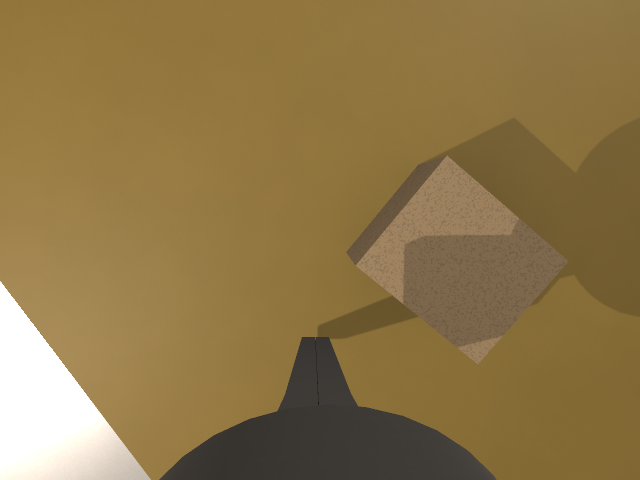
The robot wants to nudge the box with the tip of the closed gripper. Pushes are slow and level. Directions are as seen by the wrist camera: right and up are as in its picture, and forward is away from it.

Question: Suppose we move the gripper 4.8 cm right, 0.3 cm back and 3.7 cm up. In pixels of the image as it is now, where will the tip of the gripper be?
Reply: [419, 264]

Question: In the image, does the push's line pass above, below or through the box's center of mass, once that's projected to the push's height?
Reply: Through it

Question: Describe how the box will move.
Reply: It slides along with almost no turn.
